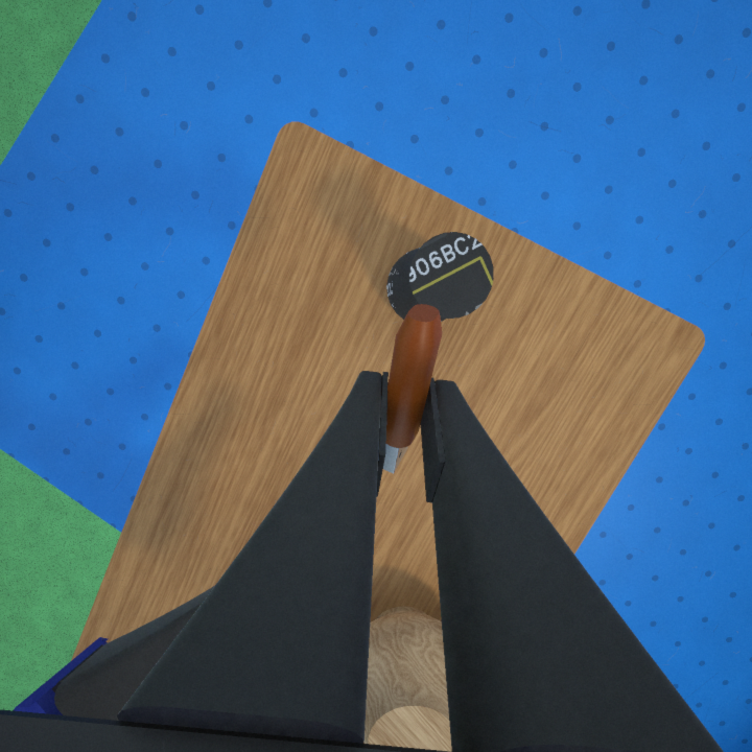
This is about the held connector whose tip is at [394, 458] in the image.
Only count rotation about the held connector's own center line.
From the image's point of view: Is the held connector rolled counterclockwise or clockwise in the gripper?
Clockwise

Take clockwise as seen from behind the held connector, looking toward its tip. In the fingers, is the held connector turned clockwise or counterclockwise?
Clockwise
